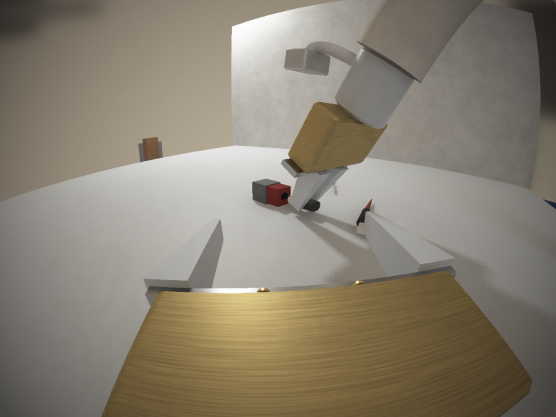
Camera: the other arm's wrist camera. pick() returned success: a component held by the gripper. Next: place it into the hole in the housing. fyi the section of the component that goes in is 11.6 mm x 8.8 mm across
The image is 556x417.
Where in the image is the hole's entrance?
(284, 196)
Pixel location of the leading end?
(290, 198)
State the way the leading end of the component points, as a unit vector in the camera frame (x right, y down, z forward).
[-0.70, -0.24, 0.68]
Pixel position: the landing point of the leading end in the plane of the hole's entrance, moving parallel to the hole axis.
(284, 197)
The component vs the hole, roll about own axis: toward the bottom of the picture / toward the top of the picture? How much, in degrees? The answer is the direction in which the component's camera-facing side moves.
Hard to tell from this view: somewhere between 27 degrees up and 13 degrees down. A closer look or another angle would help.
